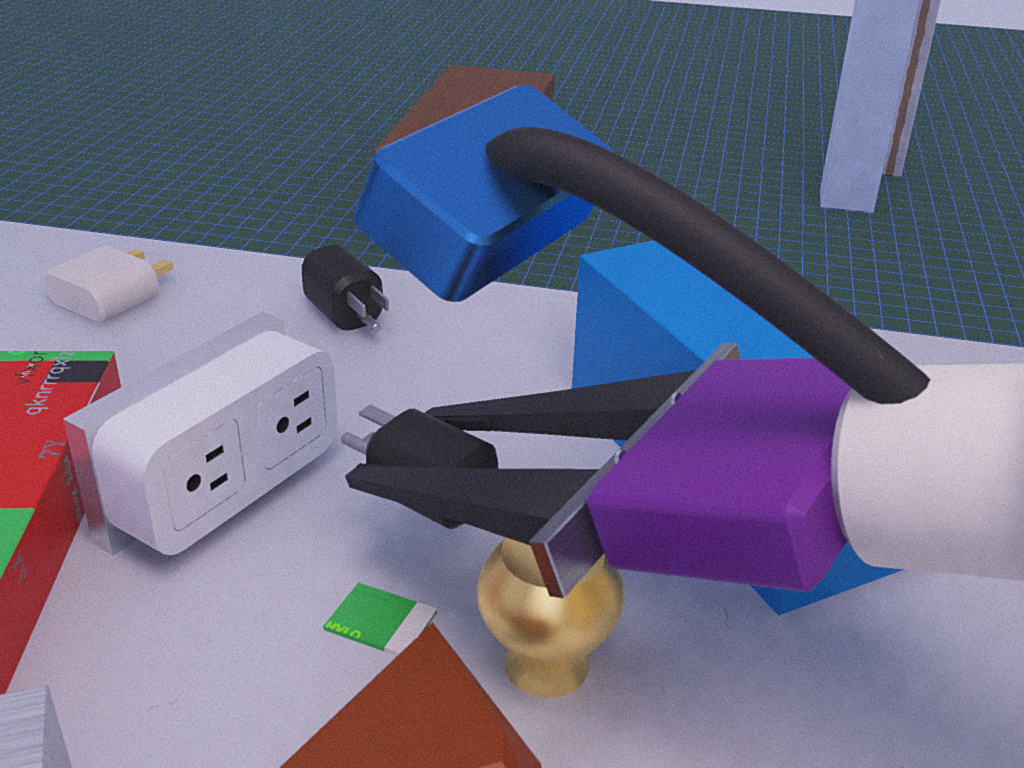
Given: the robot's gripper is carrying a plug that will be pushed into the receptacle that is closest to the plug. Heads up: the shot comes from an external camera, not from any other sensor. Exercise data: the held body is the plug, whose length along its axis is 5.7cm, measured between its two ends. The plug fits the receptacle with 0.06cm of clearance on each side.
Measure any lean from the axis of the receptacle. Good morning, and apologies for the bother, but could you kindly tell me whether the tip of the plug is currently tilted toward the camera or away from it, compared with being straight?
Away

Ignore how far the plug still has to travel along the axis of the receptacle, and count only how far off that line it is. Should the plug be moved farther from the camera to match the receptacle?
Yes

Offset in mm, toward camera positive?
5.3 mm

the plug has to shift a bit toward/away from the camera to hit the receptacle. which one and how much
away, 5.3 mm

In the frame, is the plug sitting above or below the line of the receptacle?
Above

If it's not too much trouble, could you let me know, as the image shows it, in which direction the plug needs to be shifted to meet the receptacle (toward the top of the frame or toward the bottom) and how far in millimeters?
Toward the bottom of the frame, 5.6 mm

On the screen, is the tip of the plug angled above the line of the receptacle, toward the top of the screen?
Yes

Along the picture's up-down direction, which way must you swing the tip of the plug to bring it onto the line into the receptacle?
Downward

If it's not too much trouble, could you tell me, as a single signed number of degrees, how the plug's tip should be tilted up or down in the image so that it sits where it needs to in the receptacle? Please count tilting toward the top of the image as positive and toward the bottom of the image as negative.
-2°
